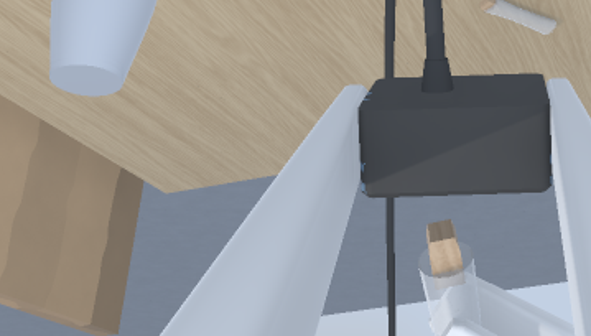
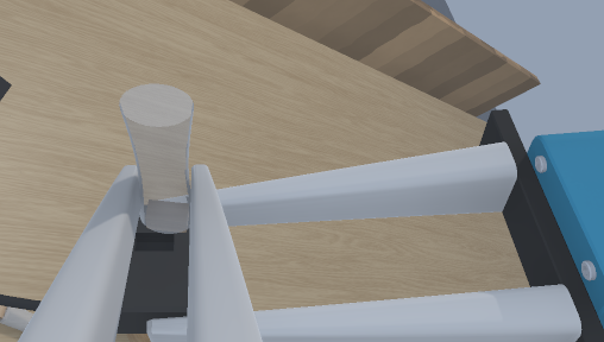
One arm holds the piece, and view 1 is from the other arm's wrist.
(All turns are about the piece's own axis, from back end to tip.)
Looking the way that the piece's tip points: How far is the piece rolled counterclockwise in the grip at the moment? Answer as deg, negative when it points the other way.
-7.2

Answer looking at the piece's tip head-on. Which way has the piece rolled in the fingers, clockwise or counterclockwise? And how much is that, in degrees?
Counterclockwise, 7.2 deg

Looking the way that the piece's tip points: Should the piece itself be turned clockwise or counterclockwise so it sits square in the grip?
Counterclockwise

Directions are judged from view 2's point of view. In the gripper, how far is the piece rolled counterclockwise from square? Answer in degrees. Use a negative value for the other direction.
-7.2
